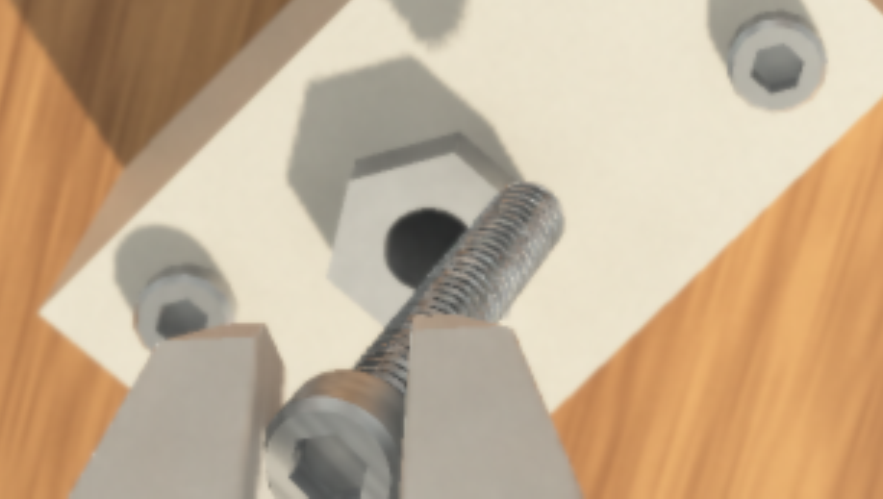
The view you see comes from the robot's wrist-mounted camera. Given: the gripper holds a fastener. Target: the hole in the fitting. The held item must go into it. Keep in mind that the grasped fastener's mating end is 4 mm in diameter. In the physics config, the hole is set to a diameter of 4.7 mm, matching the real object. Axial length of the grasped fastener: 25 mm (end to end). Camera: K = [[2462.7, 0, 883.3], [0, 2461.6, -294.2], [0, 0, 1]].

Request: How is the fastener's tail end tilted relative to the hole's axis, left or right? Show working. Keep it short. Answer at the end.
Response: Tip at (529, 215)
20 mm back along its center line: (374, 411)
If it were straight, that would be at (489, 418)
The difference has a component of 113.4 px left
At about 23.77 px/mm, that's 113.4 / 23.77 = 4.8 mm
Its tail end leans asin(4.8 / 20) = 14° that way, so its tip points right
=> Left

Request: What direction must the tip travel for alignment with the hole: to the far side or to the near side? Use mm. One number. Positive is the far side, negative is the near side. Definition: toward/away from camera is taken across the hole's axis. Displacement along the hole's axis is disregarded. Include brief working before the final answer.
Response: Tip at (529, 215), hole at (429, 250)
Gap along the axis ≈ 2.7 mm
Pushed straight in, it lands at (533, 193)
Its miss has a component of 77.3 px to the near side
Scale that way ≈ 18.08 px/mm
Offset = 77.3 / 18.08 = 4.3 mm
=> 4.3

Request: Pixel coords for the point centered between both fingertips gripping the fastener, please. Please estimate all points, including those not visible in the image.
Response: (349, 344)

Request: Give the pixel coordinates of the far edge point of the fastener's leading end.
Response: (521, 249)

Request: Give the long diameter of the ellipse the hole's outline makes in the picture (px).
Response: 92 px

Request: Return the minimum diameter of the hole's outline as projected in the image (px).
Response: 84 px

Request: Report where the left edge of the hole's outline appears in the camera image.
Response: (384, 240)

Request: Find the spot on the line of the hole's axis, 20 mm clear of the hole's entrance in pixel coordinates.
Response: (372, 453)

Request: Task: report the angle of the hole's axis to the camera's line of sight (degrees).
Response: 26°

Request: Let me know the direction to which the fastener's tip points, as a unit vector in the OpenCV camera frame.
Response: [0.19, -0.22, 0.96]
